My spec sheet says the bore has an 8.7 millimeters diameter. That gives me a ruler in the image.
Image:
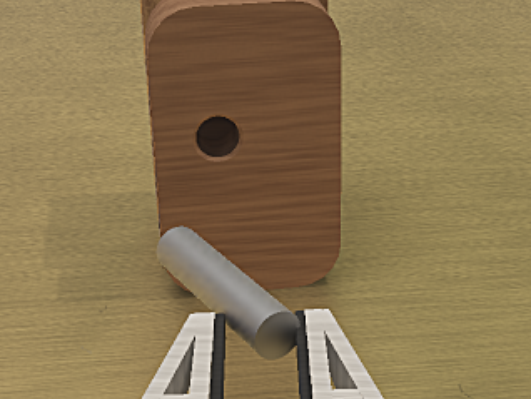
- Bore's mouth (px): (218, 138)
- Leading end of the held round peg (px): (177, 247)
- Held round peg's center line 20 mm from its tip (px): (235, 298)
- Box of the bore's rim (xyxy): [196, 117, 239, 158]
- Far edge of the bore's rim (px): (221, 158)
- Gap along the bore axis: 46.0 mm
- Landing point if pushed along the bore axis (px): (163, 144)
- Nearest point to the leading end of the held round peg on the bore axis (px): (244, 239)

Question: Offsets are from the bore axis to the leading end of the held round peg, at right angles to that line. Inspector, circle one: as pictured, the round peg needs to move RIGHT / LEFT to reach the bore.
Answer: Right

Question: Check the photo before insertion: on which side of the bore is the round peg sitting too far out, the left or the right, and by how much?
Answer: The left, 10.8 mm

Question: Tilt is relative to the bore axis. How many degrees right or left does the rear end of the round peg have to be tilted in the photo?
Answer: 22° left.

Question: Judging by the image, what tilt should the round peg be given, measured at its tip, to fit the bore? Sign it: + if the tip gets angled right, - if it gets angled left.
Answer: 22°
